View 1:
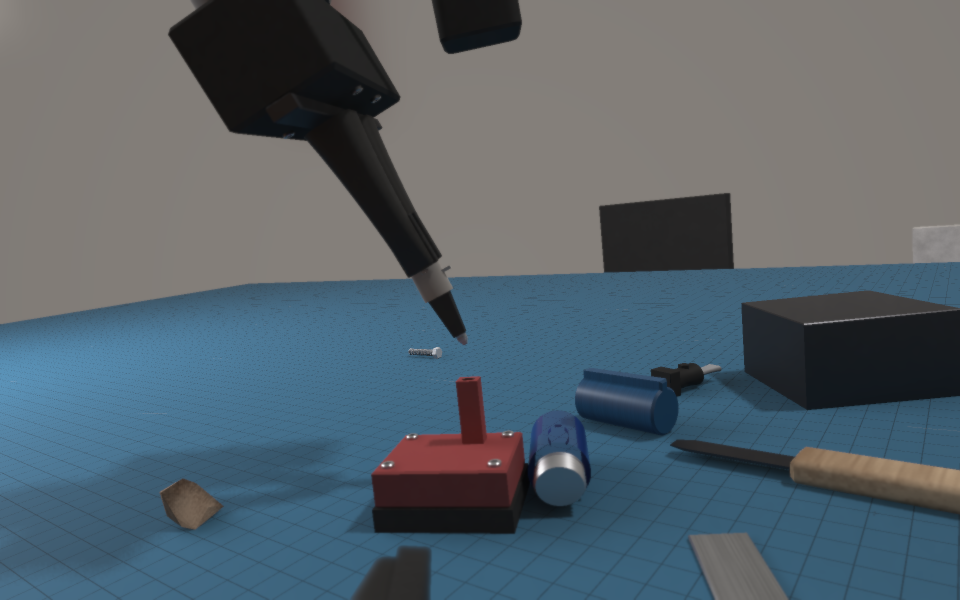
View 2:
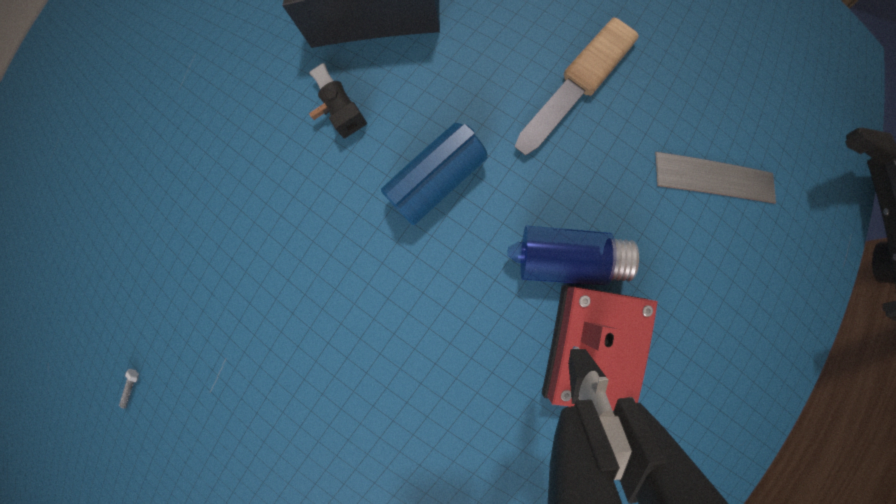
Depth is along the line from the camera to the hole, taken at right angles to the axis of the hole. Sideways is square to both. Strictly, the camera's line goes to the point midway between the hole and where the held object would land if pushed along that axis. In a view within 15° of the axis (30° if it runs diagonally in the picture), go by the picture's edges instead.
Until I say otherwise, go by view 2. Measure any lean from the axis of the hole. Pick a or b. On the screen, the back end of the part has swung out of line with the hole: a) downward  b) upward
a

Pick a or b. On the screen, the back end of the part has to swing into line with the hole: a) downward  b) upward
b

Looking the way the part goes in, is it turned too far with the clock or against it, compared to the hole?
Against it

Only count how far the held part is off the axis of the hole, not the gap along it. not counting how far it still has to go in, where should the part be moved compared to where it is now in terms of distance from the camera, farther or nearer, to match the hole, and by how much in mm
farther, 15.4 mm

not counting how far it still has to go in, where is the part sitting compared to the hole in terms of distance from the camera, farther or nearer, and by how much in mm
nearer, 15.4 mm

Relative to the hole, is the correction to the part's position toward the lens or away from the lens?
Away from the lens

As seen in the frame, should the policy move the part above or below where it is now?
Above

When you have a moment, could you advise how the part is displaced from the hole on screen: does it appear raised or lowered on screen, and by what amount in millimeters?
Lowered, 8.3 mm
